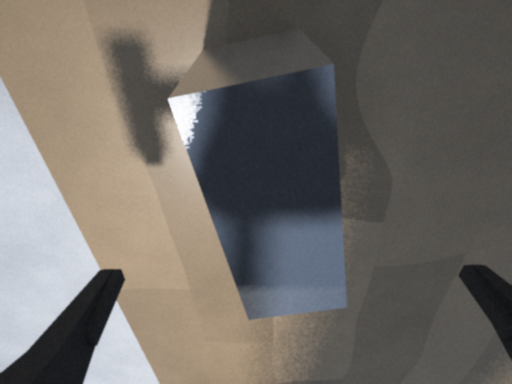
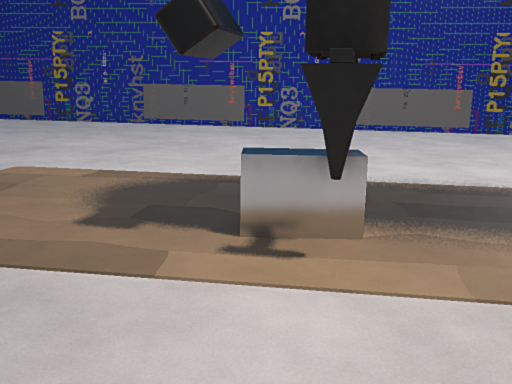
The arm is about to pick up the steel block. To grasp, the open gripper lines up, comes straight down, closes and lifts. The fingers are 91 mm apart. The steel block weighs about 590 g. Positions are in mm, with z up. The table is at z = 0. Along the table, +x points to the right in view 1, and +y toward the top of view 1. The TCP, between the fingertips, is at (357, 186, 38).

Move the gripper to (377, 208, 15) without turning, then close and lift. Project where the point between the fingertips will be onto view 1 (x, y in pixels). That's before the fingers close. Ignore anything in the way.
(359, 158)

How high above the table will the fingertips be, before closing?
15 mm

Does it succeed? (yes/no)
yes

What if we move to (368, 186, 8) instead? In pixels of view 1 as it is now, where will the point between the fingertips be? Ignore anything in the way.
(316, 204)

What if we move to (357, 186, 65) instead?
(307, 377)
